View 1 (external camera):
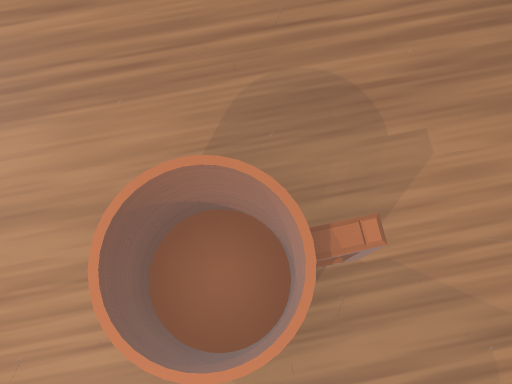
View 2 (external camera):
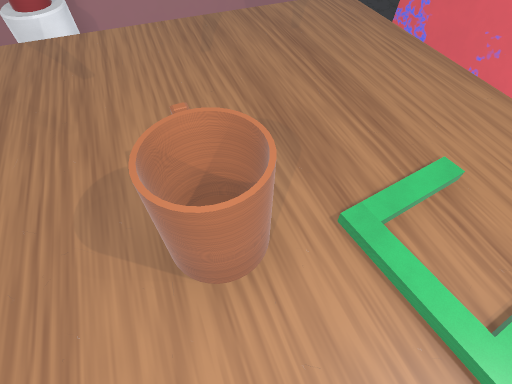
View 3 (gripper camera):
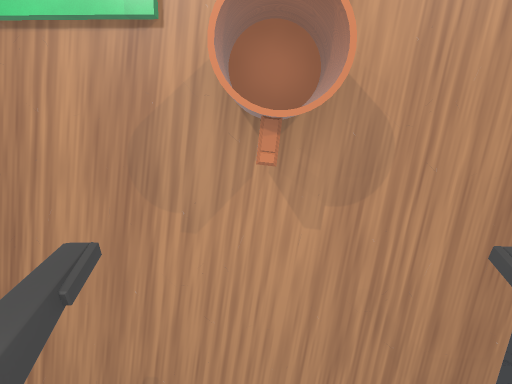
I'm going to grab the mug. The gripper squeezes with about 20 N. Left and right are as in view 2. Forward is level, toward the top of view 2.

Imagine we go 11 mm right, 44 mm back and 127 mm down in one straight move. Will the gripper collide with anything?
No.
